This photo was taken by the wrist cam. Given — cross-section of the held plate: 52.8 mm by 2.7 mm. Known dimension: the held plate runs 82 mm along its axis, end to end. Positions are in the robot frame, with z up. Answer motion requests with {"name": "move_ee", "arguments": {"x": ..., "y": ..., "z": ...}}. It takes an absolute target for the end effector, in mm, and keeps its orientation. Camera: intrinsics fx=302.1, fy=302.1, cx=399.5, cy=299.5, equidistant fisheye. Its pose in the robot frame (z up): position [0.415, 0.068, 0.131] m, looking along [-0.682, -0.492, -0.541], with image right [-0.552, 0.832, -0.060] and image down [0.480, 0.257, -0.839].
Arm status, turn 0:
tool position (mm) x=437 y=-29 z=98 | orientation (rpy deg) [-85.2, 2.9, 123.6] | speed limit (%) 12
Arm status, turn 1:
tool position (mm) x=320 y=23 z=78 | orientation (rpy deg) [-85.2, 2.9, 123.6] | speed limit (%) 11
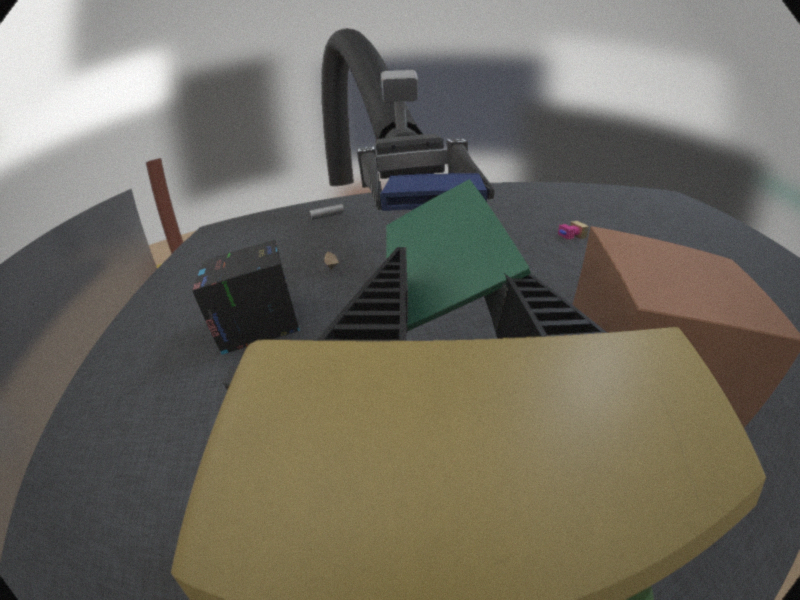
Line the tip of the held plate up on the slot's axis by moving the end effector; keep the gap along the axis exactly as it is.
{"name": "move_ee", "arguments": {"x": 319, "y": 25, "z": 77}}

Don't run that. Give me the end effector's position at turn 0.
x=437 y=-29 z=98
